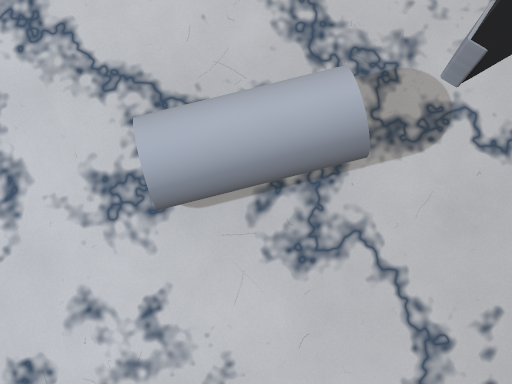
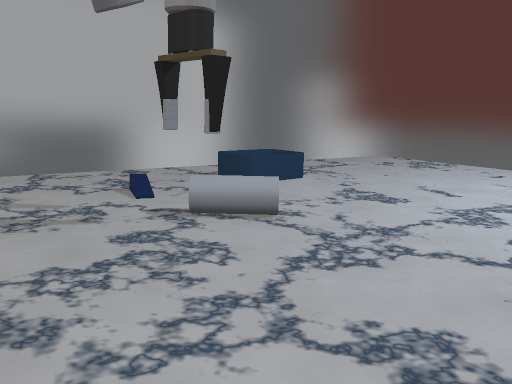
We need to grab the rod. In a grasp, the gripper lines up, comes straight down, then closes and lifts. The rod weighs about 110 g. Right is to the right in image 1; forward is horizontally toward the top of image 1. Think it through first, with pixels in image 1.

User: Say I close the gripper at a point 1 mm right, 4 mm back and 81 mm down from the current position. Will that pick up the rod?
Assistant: Open fingertips: [277, 55] and [403, 134]
Their height above the table: 8 mm
Way in: clear.
The fingers overlap it by 33 mm from their tips.
They meet a corner or a slope.
That's too steep for friction to hold.
Answer: No.
